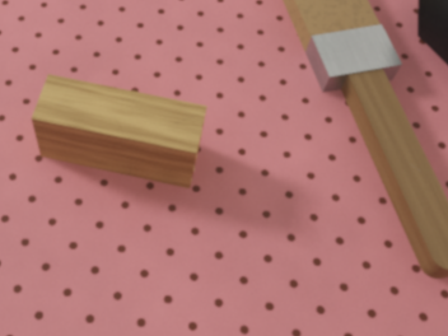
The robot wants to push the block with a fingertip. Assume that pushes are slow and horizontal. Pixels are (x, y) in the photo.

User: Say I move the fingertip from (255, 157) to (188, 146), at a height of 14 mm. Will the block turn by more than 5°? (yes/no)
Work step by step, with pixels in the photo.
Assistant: In the photo, it goes mostly left.
The center of mass is at (120, 132).
The push's line passes through the center of mass.
Pushing left, through the center of mass, slides it with almost no turn.
Answer: no
